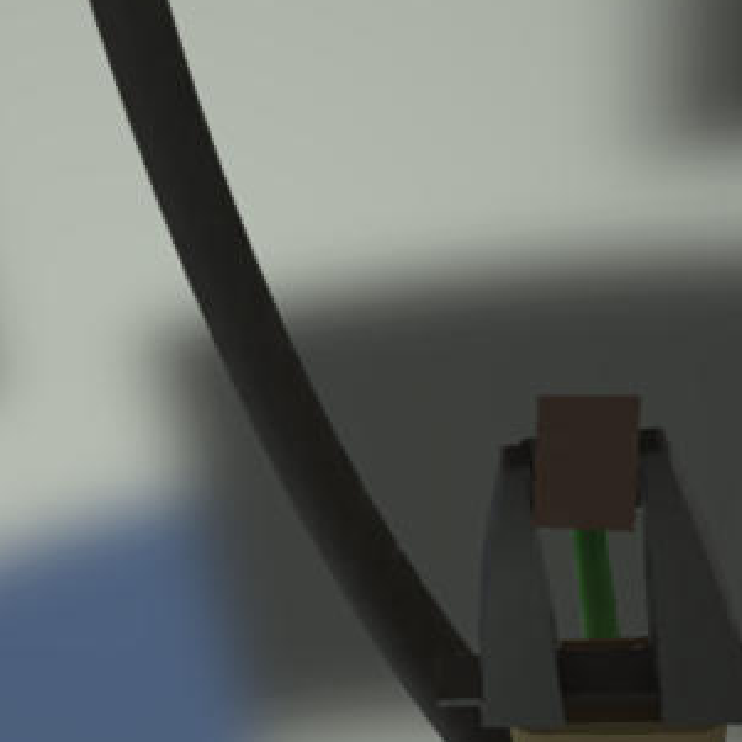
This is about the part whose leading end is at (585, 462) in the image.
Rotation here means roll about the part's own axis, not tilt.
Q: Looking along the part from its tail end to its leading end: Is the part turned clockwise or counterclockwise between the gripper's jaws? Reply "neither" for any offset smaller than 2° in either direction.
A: counterclockwise
